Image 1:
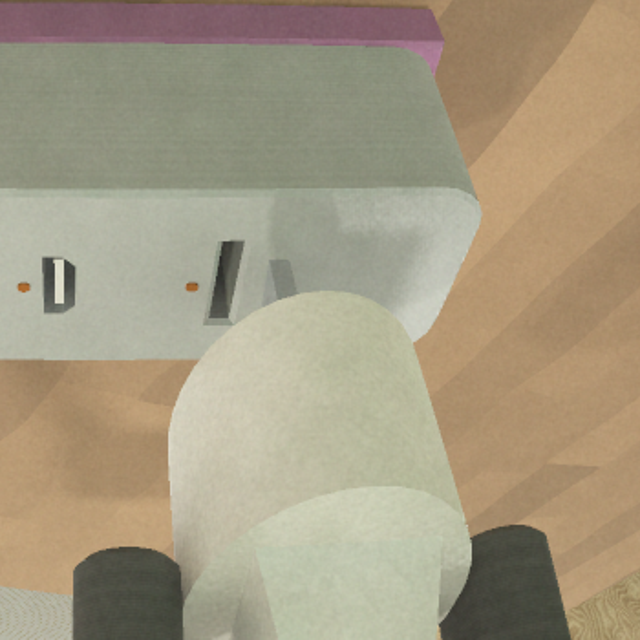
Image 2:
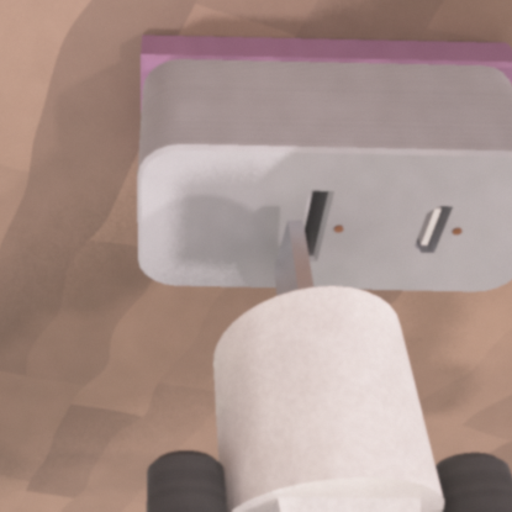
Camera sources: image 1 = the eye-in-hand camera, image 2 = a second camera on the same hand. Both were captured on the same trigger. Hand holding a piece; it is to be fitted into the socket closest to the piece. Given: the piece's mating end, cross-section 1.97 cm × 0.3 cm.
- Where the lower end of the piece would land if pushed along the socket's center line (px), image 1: [266, 282]

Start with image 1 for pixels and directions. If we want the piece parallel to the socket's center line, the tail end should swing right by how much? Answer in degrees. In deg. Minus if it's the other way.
-1.3

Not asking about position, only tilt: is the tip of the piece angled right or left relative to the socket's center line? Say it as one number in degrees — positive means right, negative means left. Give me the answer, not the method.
-1.3
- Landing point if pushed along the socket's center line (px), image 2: [284, 229]

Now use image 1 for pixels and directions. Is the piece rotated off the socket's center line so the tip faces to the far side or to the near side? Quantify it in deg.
Far side, 10.0 degrees
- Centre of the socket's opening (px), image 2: [313, 227]

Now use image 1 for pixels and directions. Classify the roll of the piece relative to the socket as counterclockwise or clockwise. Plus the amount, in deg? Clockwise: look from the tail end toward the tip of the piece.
0.0 degrees
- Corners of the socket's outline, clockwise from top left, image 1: [223, 244], [245, 244], [229, 322], [208, 322]
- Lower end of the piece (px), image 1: [270, 306]
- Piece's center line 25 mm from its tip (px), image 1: [294, 437]
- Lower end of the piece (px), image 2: [287, 245]
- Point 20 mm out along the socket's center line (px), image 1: [239, 399]
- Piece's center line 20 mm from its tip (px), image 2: [300, 335]
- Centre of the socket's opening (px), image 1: [226, 285]
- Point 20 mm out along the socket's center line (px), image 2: [330, 304]

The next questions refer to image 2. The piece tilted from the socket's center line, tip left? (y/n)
No

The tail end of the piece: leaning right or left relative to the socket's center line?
Left
